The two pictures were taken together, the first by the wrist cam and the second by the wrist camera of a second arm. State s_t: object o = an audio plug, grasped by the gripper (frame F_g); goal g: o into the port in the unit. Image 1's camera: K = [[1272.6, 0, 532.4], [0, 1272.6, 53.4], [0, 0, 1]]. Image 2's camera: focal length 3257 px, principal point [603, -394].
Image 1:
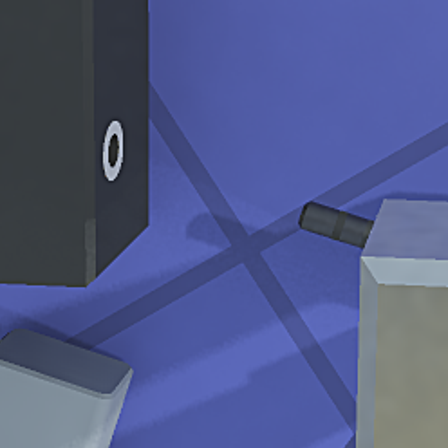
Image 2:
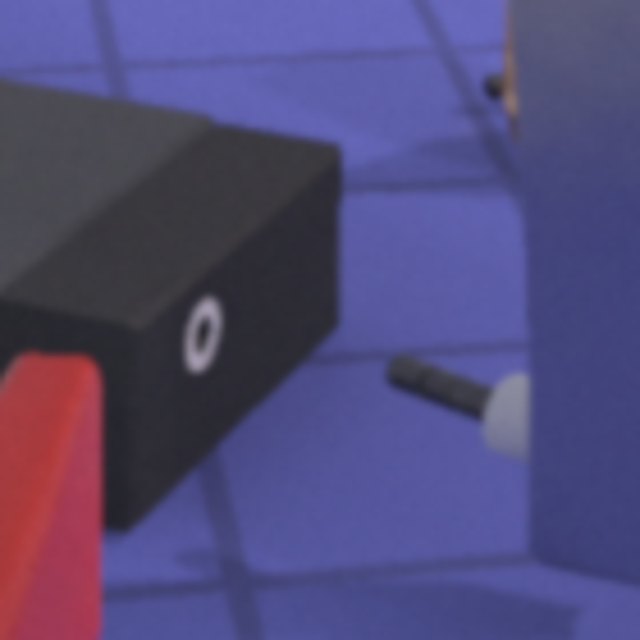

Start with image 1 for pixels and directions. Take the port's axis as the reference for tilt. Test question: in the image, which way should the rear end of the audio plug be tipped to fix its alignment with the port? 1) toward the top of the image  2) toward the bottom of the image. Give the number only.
1
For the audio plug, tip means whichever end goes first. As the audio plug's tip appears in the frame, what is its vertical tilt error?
Tip tilted up
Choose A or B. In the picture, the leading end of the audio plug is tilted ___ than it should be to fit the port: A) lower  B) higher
B
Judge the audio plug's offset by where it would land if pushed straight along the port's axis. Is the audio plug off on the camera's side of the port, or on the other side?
the camera's side
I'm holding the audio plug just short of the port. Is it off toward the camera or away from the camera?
It's off toward the camera.
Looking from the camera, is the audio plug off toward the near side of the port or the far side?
Near side
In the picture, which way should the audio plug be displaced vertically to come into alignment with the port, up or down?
Up
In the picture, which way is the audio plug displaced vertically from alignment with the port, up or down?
Down
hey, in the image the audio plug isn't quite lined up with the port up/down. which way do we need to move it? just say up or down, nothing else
up
